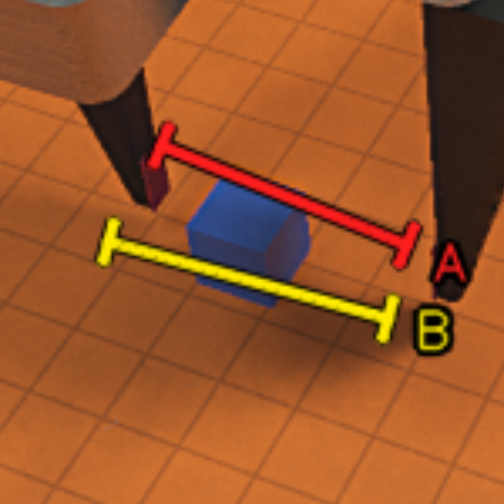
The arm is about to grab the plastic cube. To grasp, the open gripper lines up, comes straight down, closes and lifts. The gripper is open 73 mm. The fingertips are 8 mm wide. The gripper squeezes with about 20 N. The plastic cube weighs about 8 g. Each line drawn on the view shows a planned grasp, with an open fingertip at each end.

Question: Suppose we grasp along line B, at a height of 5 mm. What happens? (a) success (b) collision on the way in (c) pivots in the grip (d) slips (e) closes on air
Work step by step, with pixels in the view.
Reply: Open fingertips: (108, 241) and (388, 318)
Way in: clear.
The fingers overlap it by 15 mm from their tips.
Width at the pads: 20 mm
Once gripped, the pads press on it head-on.
Weight: about 8 g
Center of mass: (250, 238), 9 mm horizontally from the middle of where it's gripped
The pads can hold that.
Answer: a
